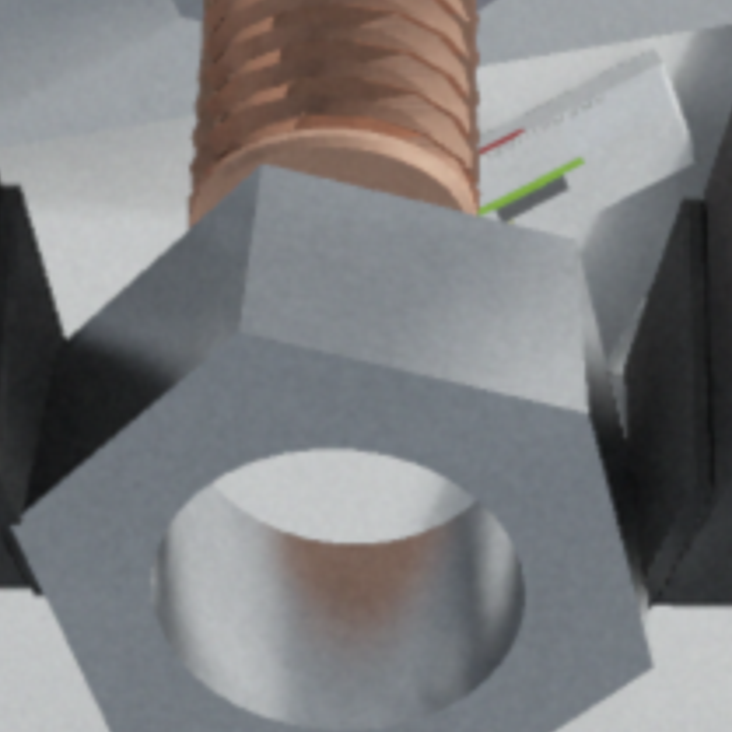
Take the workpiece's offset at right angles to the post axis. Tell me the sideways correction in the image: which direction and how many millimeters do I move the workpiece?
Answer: Left, 1.4 mm
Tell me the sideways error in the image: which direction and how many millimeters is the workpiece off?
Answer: Right, 1.4 mm
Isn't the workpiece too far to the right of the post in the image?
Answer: Yes
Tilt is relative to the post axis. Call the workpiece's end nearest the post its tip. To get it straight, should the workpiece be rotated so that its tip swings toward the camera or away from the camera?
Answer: Toward the camera
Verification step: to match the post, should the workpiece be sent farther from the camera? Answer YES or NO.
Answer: YES
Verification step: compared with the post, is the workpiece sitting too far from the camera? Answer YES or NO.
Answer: NO
